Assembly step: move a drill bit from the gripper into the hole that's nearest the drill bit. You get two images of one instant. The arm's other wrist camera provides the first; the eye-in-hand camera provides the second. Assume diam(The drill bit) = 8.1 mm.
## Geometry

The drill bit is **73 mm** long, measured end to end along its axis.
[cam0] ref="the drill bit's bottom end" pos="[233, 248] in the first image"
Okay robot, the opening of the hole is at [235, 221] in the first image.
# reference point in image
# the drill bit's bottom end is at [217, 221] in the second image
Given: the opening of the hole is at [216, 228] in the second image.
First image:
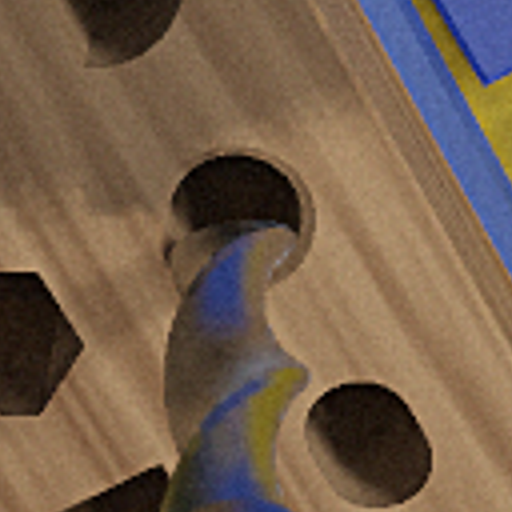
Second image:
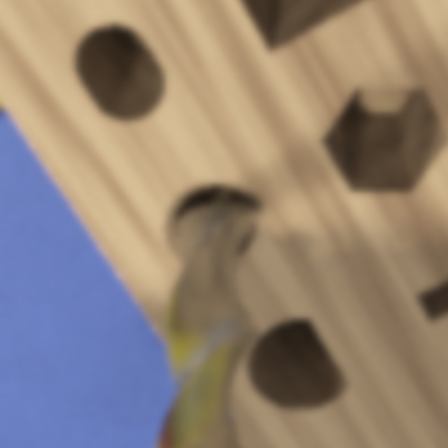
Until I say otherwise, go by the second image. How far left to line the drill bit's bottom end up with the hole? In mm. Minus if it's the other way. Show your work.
Leading end at [217, 221], hole at [216, 228]
Gap along the axis ≈ 1.2 mm
Pushed straight in, it lands at [217, 215]
Its miss has a component of 0.8 px right
Scale that way ≈ 10.44 px/mm
Offset = 0.8 / 10.44 = 0.1 mm
Answer: 0.1

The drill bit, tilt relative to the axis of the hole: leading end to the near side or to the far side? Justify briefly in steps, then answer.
Leading end at [217, 221]
30 mm back along its center line: [208, 403]
If it were straight, that would be at [213, 394]
The difference has a component of 8.9 px to the far side
At about 10.41 px/mm, that's 8.9 / 10.41 = 0.9 mm
Its rear end leans asin(0.9 / 30) = 2° that way, so its leading end points to the near side
Answer: Near side

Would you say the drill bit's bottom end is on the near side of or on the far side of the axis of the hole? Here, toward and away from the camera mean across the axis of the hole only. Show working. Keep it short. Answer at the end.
The second image: leading end at [217, 221], hole at [216, 228]
The first image: leading end at [233, 248], hole at [235, 221]
Let g be the gap along the axis, d the offset away from the second image's camera, and s the offset to the right in the second image
s ≈ 0.1 mm
In the second image it looks -0.6 mm out along the axis: 0.46 g + 0.89 d = -0.6
In the first image it looks 1.7 mm out along the axis: 0.38 g - 0.93 d - 0.02 s = 1.7
Solving: g = 1.2 mm, d = -1.3 mm
Answer: Near side

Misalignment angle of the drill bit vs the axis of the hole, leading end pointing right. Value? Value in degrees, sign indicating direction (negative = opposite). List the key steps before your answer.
Leading end at [217, 221]
30 mm back along its center line: [208, 403]
If it were straight, that would be at [213, 394]
The difference has a component of 5.0 px left
At about 12.51 px/mm, that's 5.0 / 12.51 = 0.4 mm
Its rear end leans asin(0.4 / 30) = 1° that way, so its leading end points right
Answer: 1
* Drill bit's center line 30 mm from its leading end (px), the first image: [239, 468]
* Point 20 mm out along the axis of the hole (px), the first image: [234, 361]
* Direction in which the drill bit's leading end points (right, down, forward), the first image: [0.05, -0.35, 0.94]
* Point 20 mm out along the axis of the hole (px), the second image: [214, 336]
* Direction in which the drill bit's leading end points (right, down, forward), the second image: [0.11, -0.64, 0.76]
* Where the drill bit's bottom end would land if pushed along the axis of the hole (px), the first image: [233, 241]

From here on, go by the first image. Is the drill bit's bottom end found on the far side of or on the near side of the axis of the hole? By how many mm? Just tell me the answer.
Far side, 1.3 mm

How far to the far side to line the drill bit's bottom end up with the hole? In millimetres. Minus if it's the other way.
-1.3

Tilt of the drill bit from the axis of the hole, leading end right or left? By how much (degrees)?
Left, 1°

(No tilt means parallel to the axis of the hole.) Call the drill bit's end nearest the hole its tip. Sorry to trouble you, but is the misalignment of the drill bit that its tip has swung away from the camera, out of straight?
Yes
